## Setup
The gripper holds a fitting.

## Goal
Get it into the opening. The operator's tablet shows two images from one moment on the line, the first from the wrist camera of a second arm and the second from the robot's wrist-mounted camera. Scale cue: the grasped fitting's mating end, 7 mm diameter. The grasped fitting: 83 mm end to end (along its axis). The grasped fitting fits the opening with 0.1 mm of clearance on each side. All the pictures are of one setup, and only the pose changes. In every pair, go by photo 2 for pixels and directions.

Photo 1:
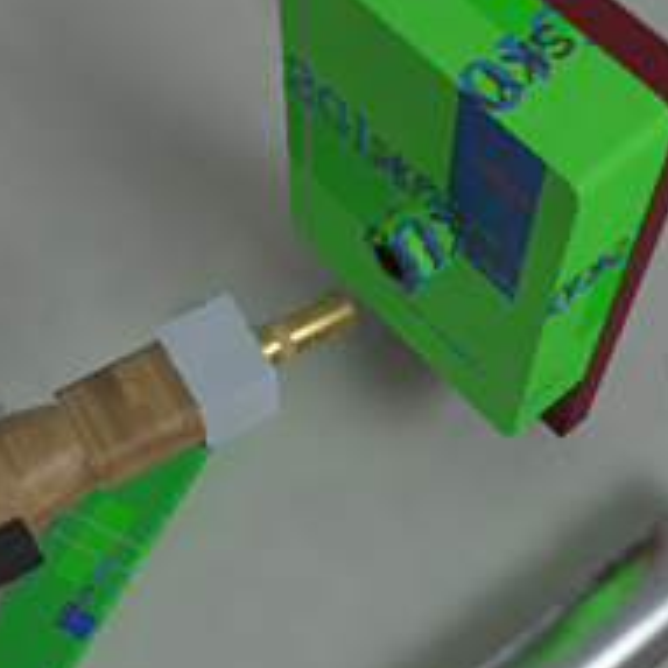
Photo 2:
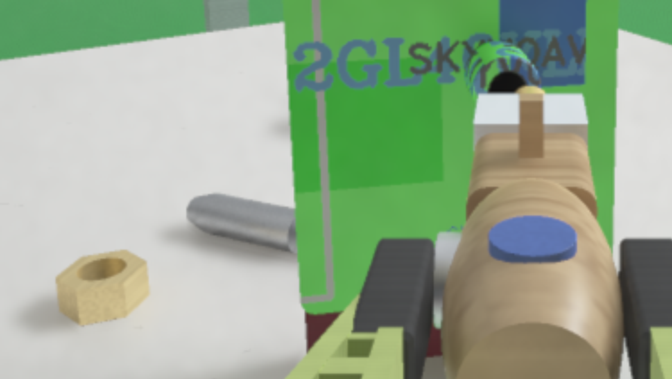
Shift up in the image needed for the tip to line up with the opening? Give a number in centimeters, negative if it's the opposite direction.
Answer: -0.09
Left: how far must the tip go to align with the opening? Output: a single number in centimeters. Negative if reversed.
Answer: 0.19
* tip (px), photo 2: (530, 103)
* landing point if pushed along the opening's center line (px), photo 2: (517, 85)
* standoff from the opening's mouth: 1.14 cm

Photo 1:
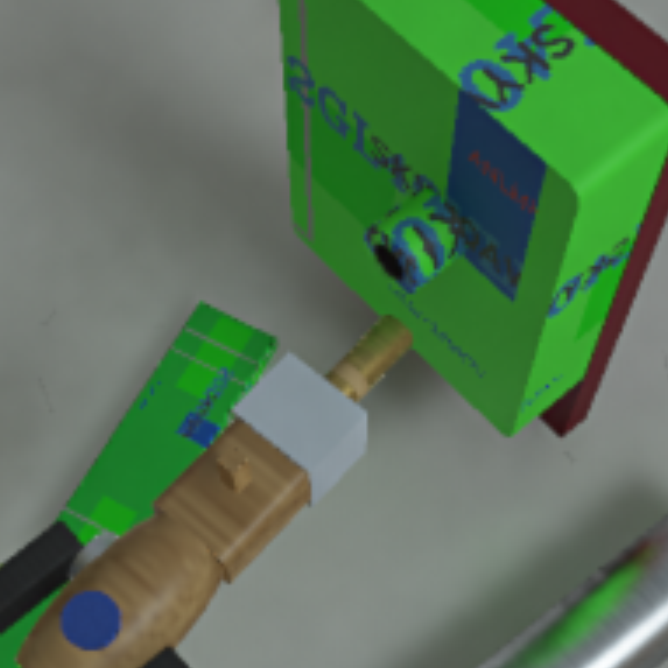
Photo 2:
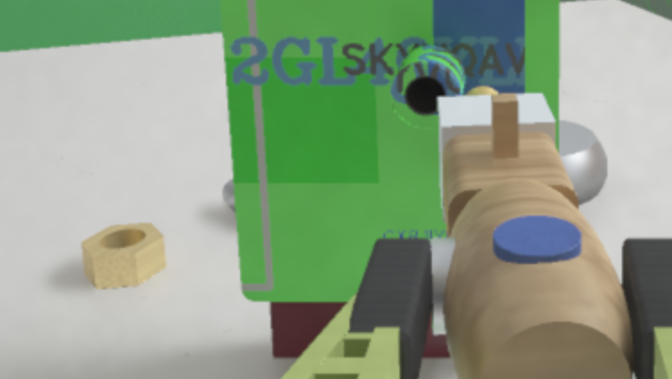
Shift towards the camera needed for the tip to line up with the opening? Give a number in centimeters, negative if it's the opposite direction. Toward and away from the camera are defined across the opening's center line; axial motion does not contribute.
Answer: -0.38
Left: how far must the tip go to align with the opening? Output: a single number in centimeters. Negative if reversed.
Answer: 1.05
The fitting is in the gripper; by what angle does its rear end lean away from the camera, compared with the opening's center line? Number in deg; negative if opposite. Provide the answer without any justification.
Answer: -2
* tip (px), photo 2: (482, 104)
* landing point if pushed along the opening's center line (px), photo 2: (484, 91)
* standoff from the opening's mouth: 0.80 cm

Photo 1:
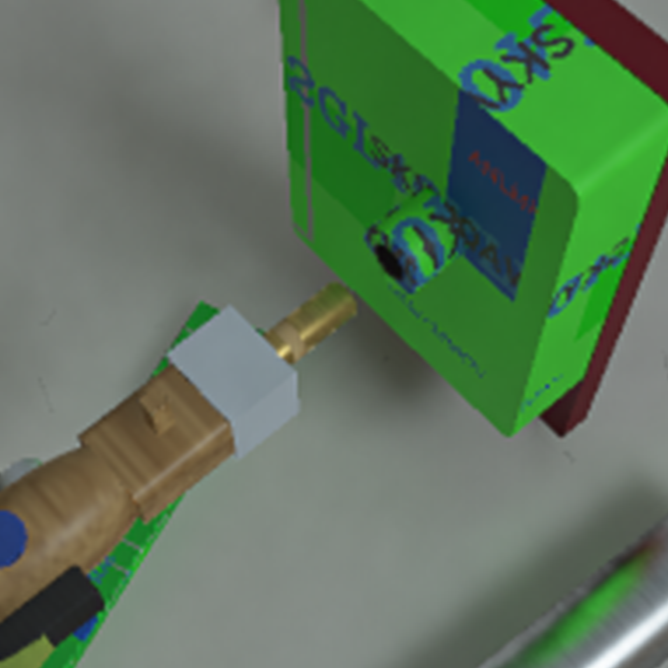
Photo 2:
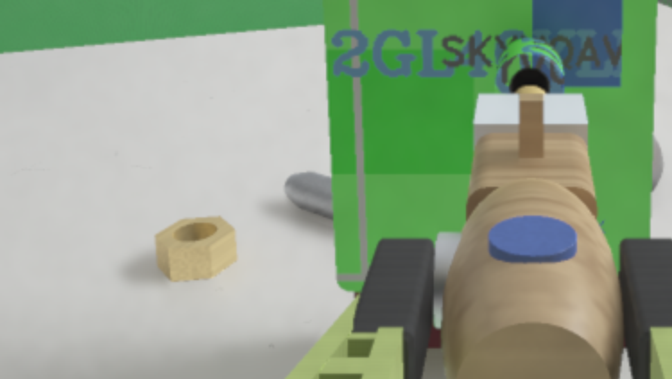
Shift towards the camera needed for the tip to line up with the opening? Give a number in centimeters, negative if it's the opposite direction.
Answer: 0.00
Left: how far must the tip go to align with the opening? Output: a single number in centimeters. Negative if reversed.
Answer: 0.00
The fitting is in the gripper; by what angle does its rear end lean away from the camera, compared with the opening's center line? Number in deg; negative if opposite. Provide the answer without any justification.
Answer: 0
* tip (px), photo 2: (530, 103)
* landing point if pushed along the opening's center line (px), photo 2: (529, 87)
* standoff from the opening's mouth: 1.01 cm

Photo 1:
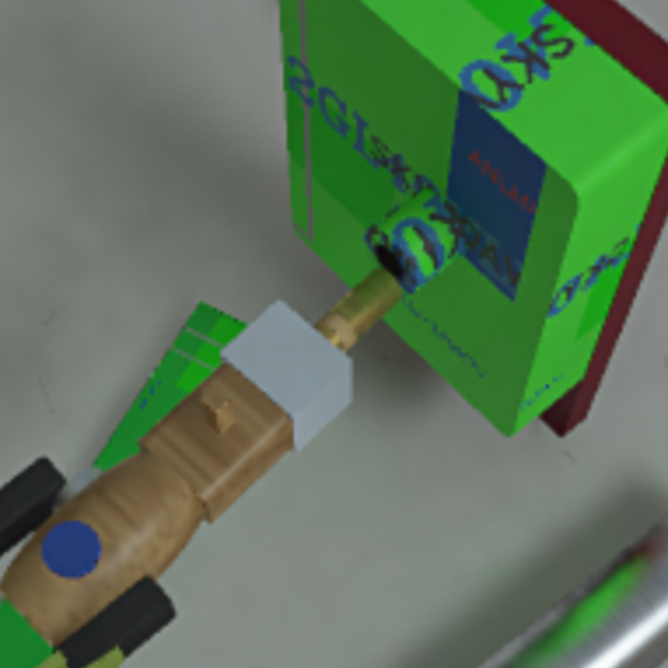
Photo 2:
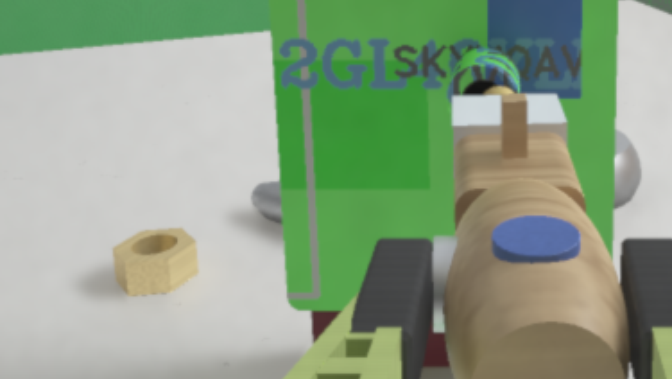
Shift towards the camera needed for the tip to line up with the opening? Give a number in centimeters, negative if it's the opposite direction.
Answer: -0.05
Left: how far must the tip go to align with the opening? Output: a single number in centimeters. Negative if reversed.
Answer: 0.30
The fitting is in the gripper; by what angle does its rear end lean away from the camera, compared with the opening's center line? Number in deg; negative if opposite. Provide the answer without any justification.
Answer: -1
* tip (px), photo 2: (499, 104)
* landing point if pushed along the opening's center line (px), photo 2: (499, 99)
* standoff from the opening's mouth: 0.29 cm
